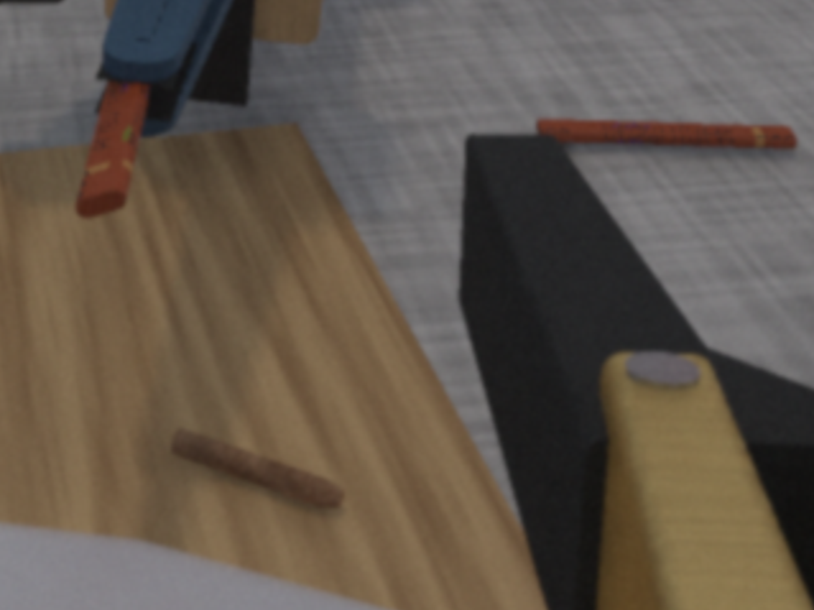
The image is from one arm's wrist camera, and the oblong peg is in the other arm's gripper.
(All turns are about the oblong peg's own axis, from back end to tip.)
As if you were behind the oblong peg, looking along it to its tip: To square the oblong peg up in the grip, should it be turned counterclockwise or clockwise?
Counterclockwise
